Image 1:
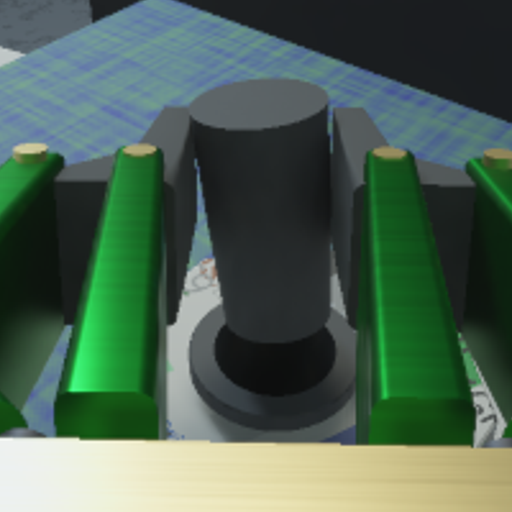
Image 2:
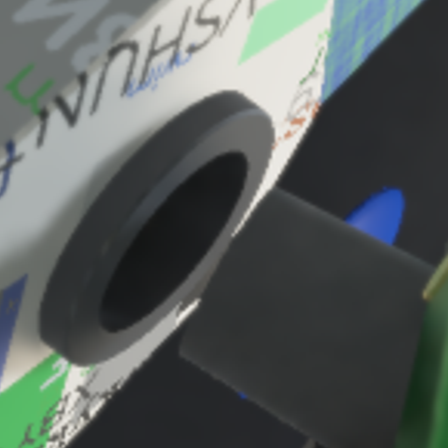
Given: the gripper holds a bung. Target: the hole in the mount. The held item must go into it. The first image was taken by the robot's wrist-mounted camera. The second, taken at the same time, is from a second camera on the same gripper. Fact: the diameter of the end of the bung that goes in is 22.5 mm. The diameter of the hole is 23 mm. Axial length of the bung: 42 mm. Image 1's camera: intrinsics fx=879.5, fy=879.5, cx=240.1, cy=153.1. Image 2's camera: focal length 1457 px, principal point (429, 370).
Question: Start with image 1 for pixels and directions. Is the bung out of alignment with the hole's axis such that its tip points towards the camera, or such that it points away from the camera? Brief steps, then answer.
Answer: If it were straight, the bung would be seen about 45° from end-on
It's seen about 56° from end-on
Its back end leans 56 - 45 = 11° away from the camera, so its tip points towards the camera
=> Towards
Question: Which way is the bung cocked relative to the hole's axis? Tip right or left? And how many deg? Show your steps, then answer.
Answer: Tip at (277, 310)
30 mm back along its center line: (264, 167)
If it were straight, that would be at (281, 182)
The difference has a component of 17.7 px left
At about 5.81 px/mm, that's 17.7 / 5.81 = 3.0 mm
Its back end leans asin(3.0 / 30) = 6° that way, so its tip points right
=> Right, 6°
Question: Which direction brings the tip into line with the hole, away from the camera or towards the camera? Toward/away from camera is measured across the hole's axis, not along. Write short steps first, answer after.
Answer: Image 1: tip at (277, 310), hole at (274, 347)
Image 2: tip at (228, 270), hole at (175, 242)
Let g be the gap along the axis, d the offset away from image 1's camera, and s the offset to the right in image 1
s ≈ 0.3 mm
In image 1 it looks 6.9 mm out along the axis: 0.68 g + 0.73 d = 6.9
In image 2 it looks 6.0 mm out along the axis: 0.96 g + 0.28 d + 0.08 s = 6.0
Solving: g = 4.8 mm, d = 5.0 mm
=> Towards
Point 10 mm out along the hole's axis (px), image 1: (275, 309)
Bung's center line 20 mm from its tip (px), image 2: (393, 365)
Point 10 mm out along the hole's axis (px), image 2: (251, 302)
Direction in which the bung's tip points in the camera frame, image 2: [-0.87, -0.49, -0.03]
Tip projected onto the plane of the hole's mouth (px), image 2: (192, 243)
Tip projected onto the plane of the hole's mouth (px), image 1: (277, 329)
